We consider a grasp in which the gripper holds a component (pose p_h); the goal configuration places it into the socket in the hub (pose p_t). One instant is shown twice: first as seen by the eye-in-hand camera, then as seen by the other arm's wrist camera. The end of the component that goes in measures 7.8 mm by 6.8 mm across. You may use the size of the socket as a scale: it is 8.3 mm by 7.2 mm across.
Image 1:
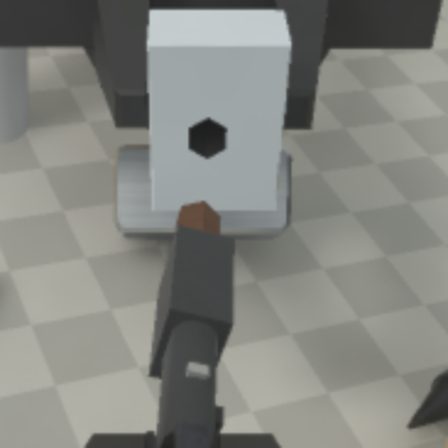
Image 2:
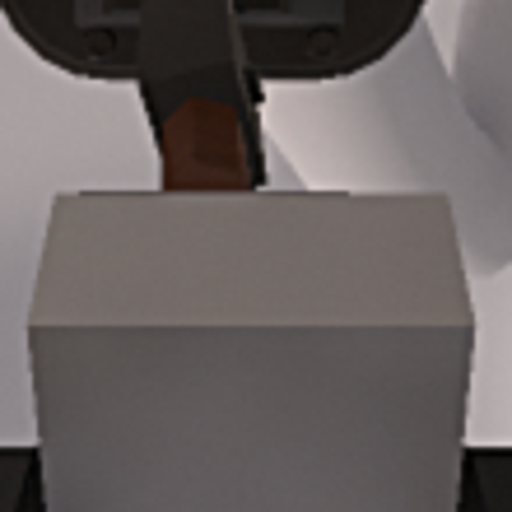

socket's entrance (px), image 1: (207, 138)
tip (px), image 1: (198, 220)
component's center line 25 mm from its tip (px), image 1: (192, 313)
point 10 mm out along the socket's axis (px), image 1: (208, 165)
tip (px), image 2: (207, 202)
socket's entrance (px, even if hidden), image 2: (228, 391)
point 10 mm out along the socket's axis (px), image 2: (229, 316)
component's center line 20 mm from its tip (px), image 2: (202, 104)
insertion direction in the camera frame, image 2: [0.00, 0.62, -0.78]
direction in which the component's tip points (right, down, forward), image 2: [0.04, 0.62, -0.79]
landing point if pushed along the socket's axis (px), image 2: (198, 386)
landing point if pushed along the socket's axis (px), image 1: (196, 140)

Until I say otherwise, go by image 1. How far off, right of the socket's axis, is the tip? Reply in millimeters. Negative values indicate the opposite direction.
-2.1

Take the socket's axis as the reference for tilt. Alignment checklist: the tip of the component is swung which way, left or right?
right

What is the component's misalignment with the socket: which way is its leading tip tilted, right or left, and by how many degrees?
Right, 3 degrees

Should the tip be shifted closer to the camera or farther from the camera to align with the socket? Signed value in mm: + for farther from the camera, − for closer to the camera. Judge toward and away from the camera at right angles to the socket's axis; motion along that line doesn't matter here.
-0.3

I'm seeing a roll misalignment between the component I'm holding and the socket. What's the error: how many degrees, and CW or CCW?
15° CW

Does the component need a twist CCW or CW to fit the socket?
It needs a 15° twist CCW.
